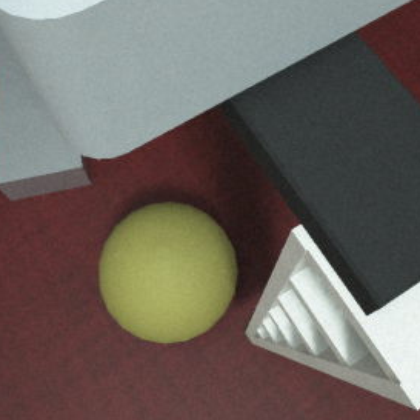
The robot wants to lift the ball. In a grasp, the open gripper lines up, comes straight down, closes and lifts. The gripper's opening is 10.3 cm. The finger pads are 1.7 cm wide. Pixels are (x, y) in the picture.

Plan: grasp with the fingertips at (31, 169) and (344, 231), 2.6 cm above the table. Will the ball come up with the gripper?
No
